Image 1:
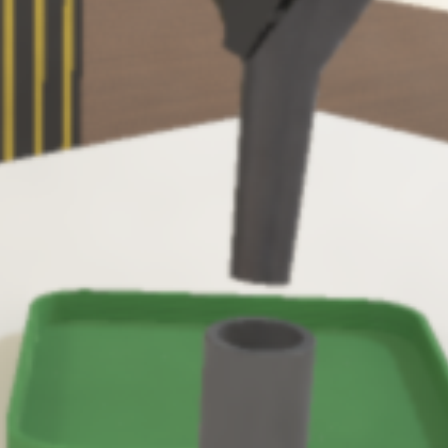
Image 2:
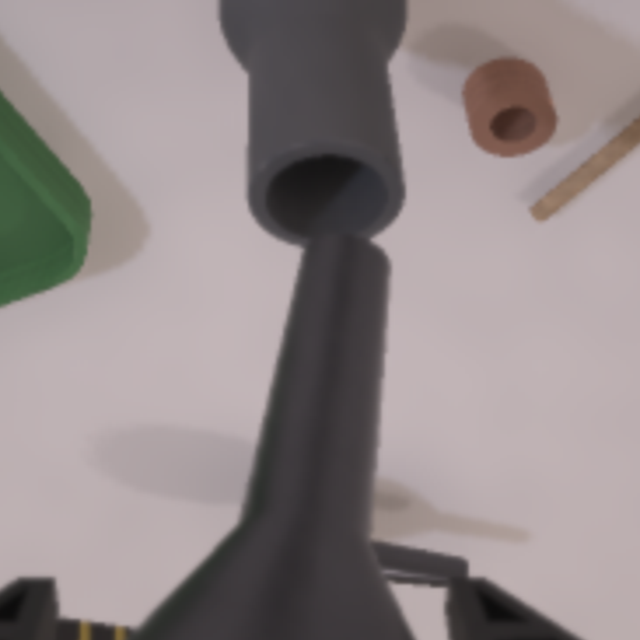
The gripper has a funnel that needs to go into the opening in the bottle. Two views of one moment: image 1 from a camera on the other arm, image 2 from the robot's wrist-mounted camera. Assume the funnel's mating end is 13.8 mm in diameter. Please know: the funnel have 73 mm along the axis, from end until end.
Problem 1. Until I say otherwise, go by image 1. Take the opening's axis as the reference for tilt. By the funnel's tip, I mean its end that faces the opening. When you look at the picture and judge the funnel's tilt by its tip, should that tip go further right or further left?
The tip should go further right.
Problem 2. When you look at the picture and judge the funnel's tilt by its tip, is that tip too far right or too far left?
The tip is too far left.
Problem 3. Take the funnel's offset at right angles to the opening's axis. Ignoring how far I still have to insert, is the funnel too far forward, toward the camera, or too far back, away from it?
It's too far forward.
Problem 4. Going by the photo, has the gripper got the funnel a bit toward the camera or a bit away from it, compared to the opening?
A bit toward the camera, 1.7 mm.
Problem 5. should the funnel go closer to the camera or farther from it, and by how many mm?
farther from the camera, 1.7 mm
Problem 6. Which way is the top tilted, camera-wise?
Away from the camera.
